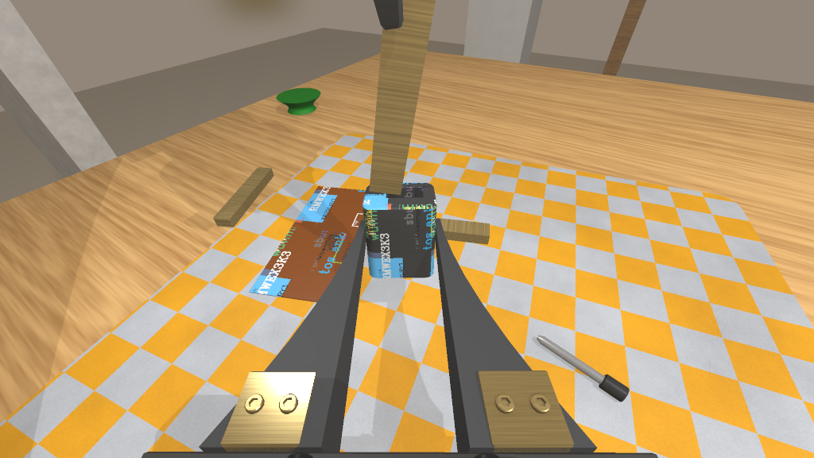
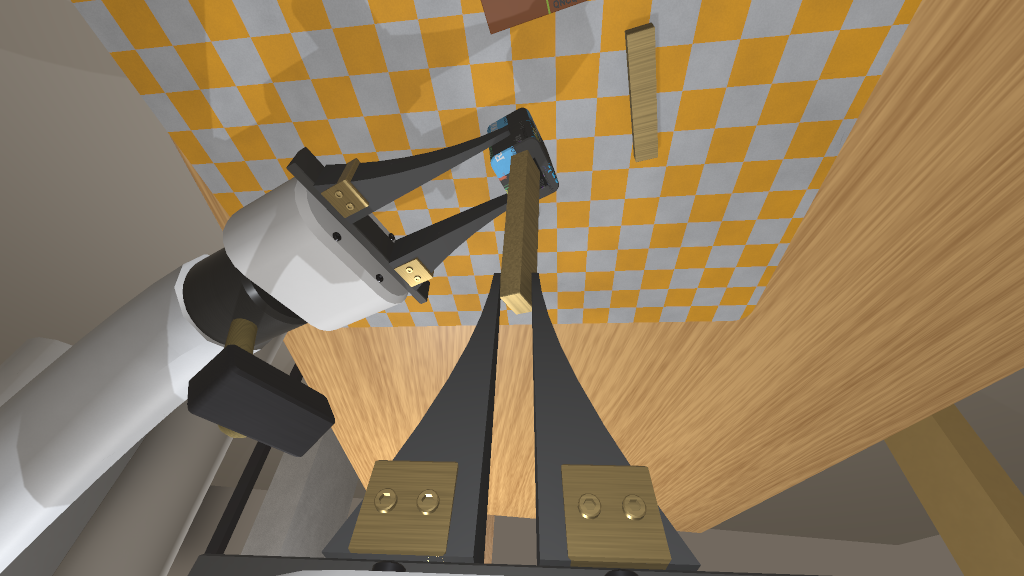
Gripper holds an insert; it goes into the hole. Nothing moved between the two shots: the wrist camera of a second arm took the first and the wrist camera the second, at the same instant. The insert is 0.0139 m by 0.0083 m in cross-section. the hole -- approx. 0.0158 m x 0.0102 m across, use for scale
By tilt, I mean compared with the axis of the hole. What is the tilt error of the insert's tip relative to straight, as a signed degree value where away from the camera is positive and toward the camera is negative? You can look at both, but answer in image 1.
+14.4°

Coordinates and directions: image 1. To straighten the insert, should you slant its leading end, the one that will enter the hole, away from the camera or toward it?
toward

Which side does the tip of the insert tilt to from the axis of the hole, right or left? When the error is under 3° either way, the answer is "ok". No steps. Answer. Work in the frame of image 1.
Left

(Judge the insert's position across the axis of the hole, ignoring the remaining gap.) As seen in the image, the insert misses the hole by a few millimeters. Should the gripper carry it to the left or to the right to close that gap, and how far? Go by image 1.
To the right, 8.6 mm

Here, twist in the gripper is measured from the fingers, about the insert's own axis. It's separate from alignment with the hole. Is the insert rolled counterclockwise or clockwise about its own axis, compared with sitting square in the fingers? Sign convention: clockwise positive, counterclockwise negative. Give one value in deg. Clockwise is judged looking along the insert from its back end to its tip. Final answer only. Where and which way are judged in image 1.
-25.0
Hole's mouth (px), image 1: [404, 192]
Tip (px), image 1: [385, 187]
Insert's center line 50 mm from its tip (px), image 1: [400, 72]
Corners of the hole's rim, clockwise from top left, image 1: [387, 187], [421, 186], [422, 197], [386, 197]
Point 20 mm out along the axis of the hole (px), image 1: [404, 148]
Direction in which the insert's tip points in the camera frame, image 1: [-0.13, 0.67, 0.73]
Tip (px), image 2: [525, 163]
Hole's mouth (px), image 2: [532, 176]
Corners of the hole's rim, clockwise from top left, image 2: [515, 168], [534, 158], [548, 184], [529, 194]
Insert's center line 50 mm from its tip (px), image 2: [520, 249]
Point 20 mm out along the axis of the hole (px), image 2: [537, 198]
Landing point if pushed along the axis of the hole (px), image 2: [525, 161]
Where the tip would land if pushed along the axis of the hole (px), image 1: [385, 191]

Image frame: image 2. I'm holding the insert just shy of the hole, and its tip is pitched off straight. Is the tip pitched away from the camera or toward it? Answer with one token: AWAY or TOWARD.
TOWARD
